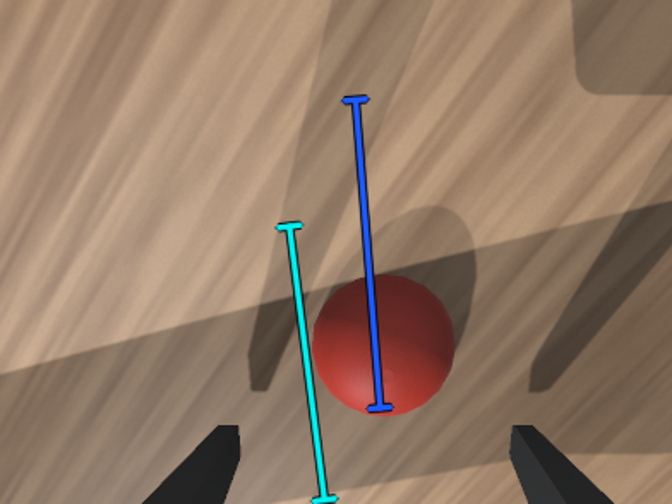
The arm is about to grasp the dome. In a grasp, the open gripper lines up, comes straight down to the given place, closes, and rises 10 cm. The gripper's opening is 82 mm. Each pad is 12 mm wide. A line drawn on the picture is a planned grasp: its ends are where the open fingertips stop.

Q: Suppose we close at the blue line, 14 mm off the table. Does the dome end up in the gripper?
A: No.
